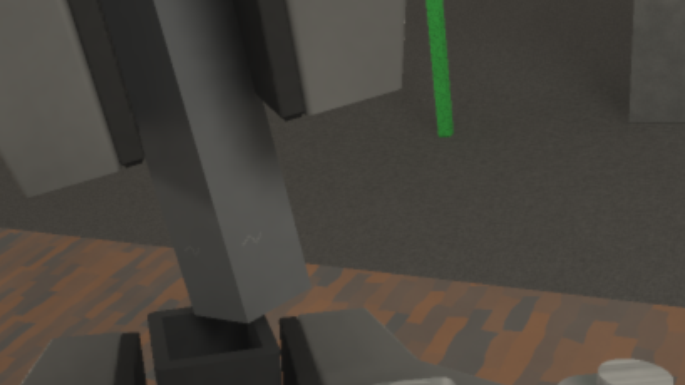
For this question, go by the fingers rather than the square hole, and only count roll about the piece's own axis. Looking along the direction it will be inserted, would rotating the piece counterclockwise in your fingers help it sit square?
No
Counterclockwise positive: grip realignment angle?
-33°
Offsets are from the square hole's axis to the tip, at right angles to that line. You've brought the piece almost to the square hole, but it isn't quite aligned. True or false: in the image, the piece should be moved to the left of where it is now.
True
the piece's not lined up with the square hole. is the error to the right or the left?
to the right
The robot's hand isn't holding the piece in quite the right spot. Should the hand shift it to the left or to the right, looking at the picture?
It should shift it to the left.
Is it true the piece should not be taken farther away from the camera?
Yes
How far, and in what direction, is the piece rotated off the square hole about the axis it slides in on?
32 degrees counterclockwise
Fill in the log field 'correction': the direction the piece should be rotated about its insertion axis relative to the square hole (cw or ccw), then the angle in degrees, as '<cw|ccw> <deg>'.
cw 32
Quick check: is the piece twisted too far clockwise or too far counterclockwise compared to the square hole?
counterclockwise
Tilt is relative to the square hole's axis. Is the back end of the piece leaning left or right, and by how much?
Left, 12°
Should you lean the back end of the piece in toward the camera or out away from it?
toward
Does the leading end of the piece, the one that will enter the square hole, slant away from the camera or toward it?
toward
